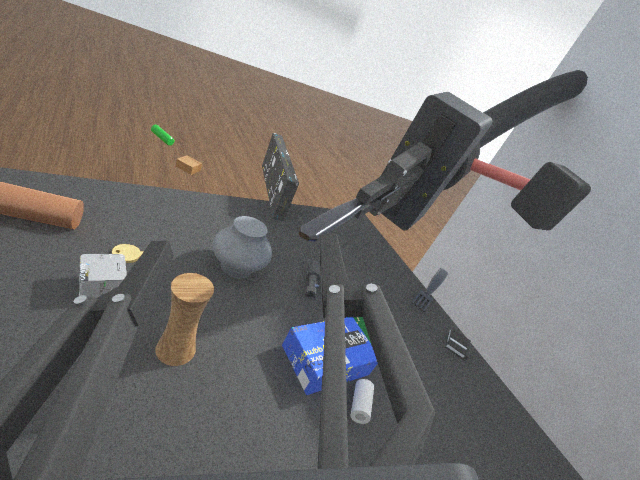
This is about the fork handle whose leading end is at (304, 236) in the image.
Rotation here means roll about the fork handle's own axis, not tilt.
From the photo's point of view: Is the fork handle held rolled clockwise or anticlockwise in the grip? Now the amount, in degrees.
15 degrees anticlockwise
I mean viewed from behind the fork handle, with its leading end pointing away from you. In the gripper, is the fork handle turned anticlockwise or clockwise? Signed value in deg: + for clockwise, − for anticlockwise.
15
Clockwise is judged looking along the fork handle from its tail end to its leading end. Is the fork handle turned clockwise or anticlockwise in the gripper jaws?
Clockwise
